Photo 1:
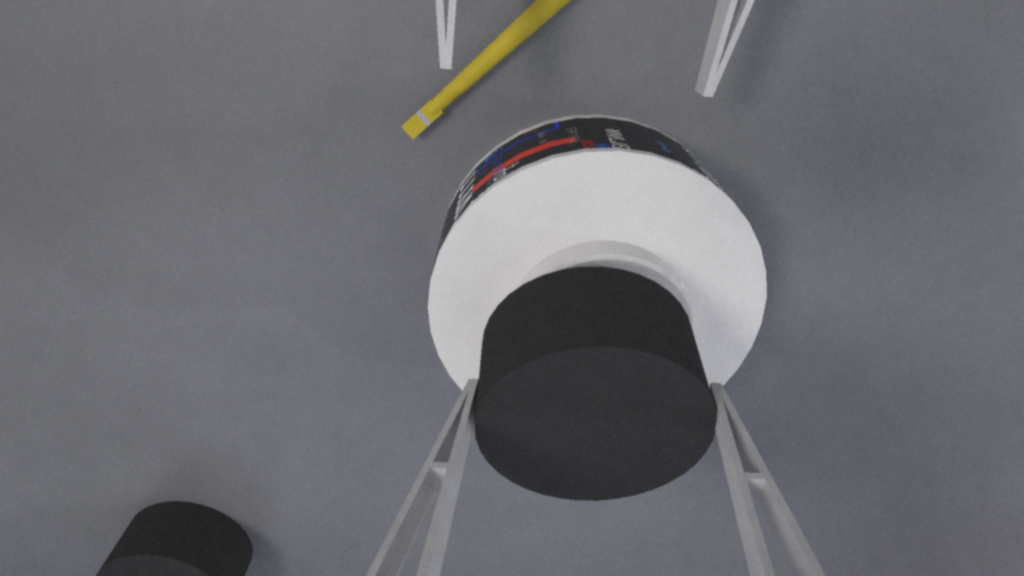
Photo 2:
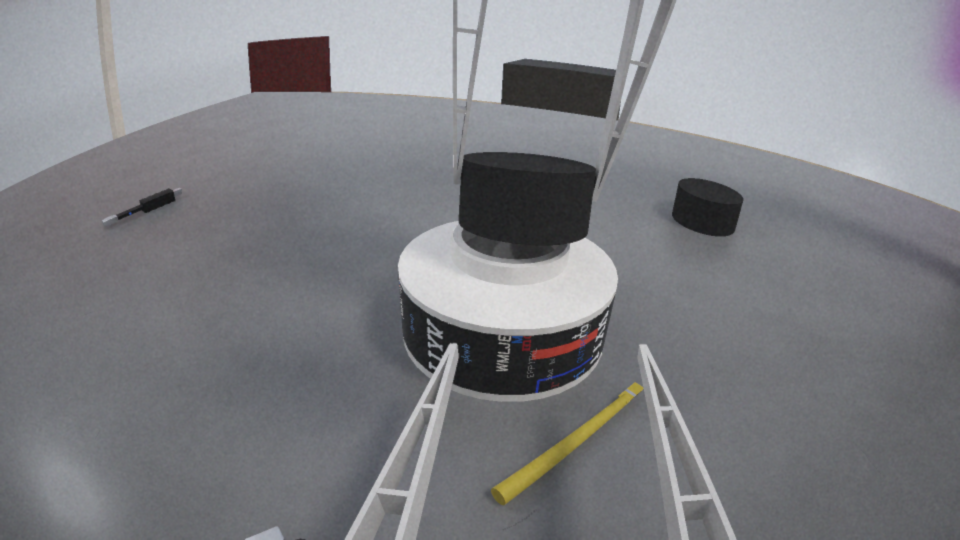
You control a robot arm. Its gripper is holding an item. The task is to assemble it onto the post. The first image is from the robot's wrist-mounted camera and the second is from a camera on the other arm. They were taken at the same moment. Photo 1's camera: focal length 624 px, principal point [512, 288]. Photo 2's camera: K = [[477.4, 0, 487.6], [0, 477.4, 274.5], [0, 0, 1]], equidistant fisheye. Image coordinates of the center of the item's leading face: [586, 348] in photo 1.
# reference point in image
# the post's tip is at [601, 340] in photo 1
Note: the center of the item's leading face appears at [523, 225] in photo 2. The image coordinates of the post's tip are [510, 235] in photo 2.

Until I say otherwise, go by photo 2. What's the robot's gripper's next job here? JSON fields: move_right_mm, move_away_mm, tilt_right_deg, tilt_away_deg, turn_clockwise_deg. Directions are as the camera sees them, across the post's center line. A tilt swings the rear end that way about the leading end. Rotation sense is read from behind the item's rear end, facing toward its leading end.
{"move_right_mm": -5.1, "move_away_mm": 0.6, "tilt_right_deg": -1, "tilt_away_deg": -10, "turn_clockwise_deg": 0}
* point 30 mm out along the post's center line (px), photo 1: [617, 412]
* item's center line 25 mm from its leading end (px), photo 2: [528, 168]
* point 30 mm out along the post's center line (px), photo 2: [515, 170]
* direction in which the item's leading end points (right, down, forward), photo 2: [-0.07, 0.93, 0.36]
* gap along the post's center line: 5.6 mm
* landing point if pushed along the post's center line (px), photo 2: [522, 236]
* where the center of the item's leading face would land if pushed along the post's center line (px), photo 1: [584, 337]
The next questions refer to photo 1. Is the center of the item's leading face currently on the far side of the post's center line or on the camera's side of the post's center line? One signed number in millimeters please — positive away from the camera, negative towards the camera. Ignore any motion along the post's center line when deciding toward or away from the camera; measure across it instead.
-2.2
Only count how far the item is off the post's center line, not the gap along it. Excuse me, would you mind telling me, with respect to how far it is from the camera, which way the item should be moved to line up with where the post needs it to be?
Farther from the camera
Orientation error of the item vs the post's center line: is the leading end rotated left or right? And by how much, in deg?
right, 4°
